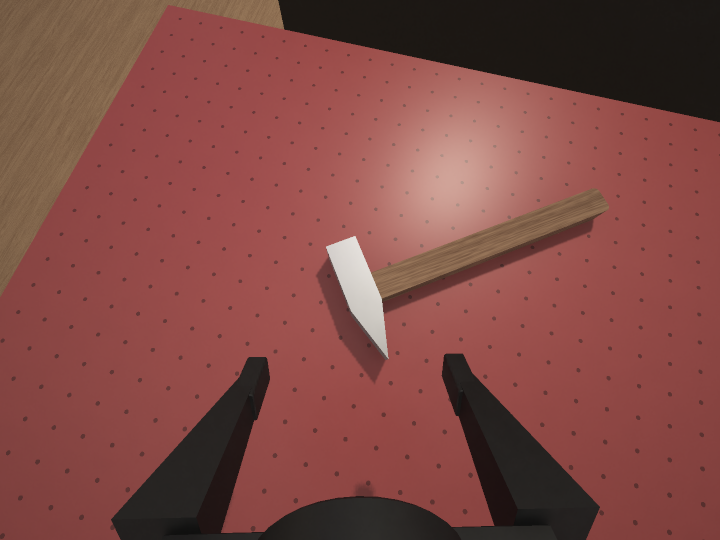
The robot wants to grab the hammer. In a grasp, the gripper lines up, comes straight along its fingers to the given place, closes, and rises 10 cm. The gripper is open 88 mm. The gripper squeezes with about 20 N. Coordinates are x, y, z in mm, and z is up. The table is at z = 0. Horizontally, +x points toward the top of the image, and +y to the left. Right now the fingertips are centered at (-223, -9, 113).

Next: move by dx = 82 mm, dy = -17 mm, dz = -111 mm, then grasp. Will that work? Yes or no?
No

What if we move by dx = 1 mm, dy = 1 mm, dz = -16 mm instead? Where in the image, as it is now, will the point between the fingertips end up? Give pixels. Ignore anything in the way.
(354, 365)

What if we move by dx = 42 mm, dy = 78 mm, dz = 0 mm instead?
(212, 286)

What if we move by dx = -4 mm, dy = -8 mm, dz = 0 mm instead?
(371, 375)

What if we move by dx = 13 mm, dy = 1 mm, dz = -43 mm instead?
(354, 346)

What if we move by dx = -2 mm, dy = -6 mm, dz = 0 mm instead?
(367, 370)

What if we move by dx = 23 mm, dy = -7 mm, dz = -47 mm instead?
(366, 331)

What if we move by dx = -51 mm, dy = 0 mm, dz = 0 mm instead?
(355, 481)

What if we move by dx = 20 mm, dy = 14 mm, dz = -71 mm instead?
(336, 339)
